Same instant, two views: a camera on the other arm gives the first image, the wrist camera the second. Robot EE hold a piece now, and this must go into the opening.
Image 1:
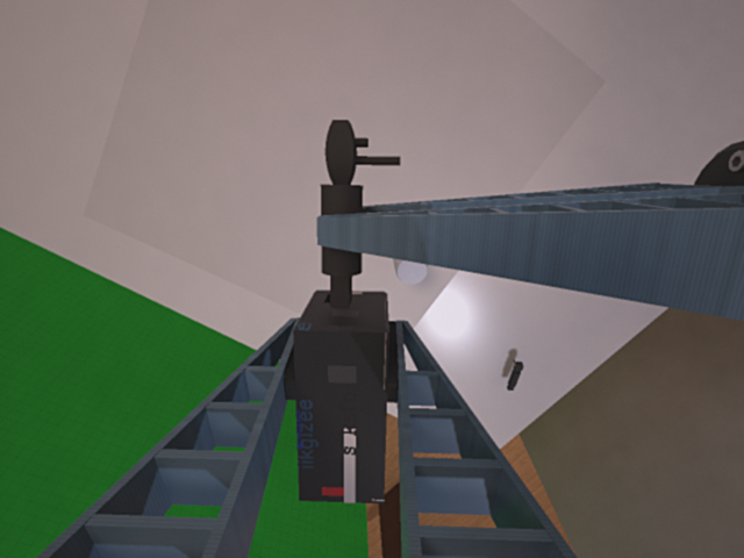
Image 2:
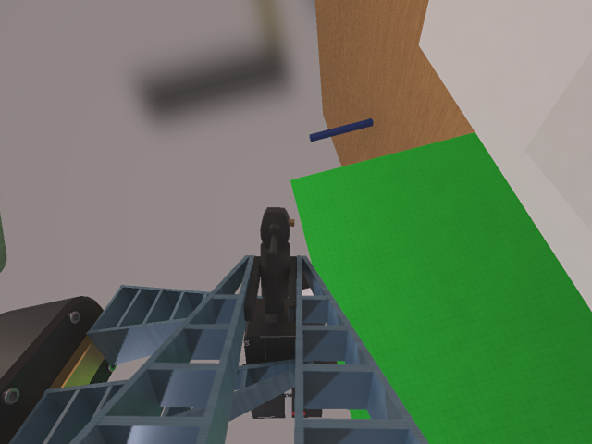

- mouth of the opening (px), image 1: [336, 298]
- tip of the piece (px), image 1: [341, 303]
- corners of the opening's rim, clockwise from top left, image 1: [327, 293], [347, 294], [344, 303], [323, 302]
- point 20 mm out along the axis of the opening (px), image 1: [335, 217]
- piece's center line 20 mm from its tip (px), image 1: [341, 213]
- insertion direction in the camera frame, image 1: [-0.02, 0.97, 0.26]
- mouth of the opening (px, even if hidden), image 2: [301, 308]
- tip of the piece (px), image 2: [275, 310]
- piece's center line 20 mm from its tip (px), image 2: [275, 262]
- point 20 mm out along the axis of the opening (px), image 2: [301, 262]
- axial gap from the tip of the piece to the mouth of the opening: 1.7 mm
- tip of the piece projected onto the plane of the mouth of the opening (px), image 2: [275, 313]
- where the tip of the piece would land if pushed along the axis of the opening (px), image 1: [341, 311]
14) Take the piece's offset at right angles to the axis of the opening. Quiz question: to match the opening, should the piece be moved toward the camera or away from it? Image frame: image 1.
Away from it
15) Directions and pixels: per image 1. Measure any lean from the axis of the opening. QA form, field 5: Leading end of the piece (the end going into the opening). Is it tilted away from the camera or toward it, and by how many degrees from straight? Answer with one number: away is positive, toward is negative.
-2°
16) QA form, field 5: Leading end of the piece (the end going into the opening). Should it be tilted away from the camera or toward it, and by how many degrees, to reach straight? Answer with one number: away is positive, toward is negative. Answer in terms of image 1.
2°
